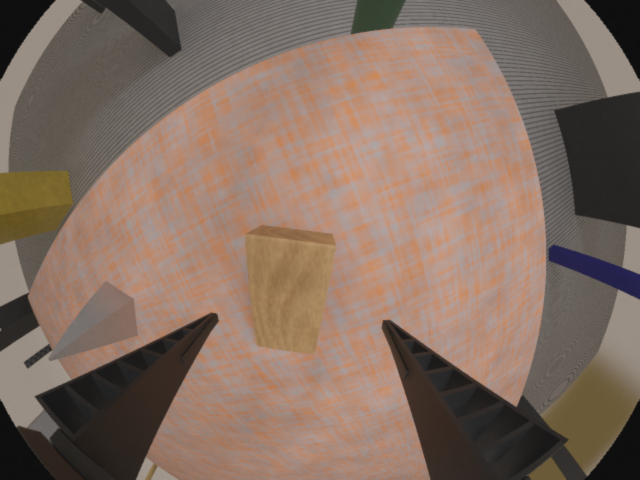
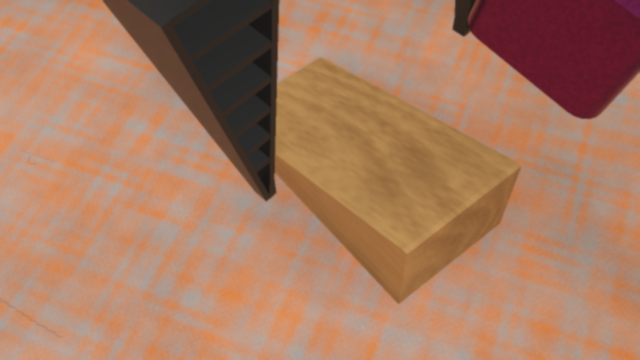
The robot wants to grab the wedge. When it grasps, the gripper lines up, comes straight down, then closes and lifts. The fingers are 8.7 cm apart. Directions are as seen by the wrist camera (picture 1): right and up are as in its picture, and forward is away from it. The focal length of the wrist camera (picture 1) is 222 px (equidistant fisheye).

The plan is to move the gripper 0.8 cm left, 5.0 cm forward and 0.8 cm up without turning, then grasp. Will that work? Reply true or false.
true

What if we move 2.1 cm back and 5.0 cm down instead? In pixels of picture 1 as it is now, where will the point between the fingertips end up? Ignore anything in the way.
(297, 423)

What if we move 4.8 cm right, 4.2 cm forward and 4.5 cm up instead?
(373, 236)
